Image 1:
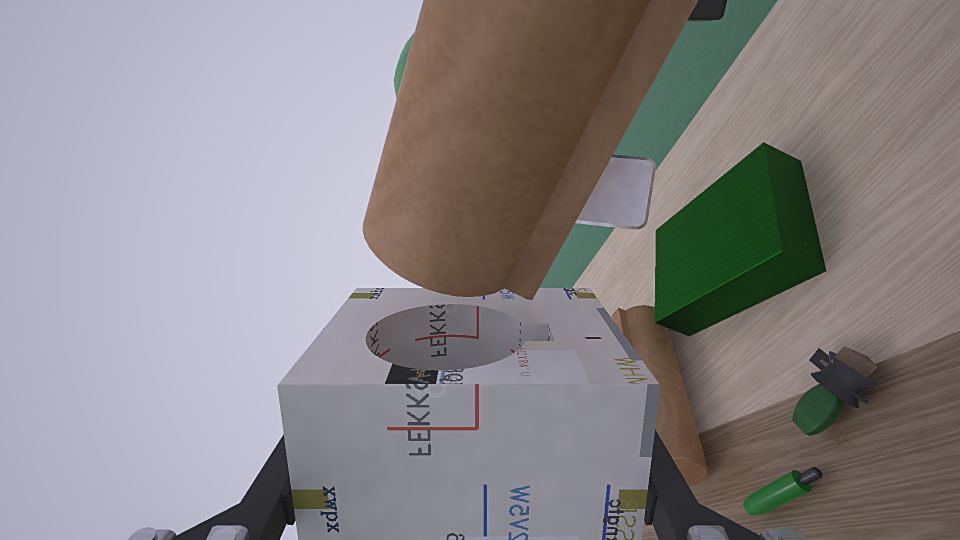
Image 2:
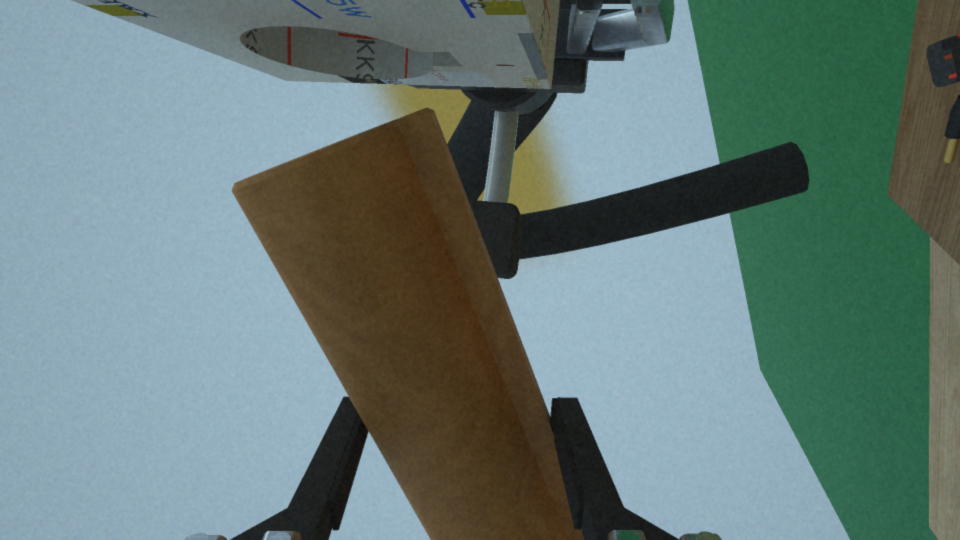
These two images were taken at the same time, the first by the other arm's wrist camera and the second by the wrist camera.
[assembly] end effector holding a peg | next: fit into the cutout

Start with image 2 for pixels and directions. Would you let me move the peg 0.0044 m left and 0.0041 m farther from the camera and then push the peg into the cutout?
Not yet. That move goes the wrong way. Swing the peg's rear end 27° left and 4° closer to the camera, pivoting on its tip. Roll it 12° counterclockwise, as seen from its rear end. Shift the peg 0.0044 m right and 0.0041 m farther from the camera. Then push it straight in.
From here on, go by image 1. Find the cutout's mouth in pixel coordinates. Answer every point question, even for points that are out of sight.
(446, 331)
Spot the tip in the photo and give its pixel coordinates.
(440, 248)
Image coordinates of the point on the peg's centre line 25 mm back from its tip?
(474, 160)
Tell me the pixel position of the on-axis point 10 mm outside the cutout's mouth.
(446, 295)
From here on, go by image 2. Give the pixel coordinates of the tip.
(319, 149)
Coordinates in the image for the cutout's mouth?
(341, 57)
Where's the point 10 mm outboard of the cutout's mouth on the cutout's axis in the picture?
(340, 104)
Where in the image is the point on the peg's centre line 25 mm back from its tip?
(367, 249)
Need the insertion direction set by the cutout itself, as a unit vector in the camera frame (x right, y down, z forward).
[0.07, -0.98, -0.18]
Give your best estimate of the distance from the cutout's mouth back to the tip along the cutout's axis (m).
0.0206
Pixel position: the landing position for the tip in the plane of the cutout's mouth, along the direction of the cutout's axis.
(320, 50)
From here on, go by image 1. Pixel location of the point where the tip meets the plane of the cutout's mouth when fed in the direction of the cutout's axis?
(441, 323)
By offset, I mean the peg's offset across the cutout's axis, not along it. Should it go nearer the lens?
Yes
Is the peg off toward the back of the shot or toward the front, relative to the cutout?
Toward the back
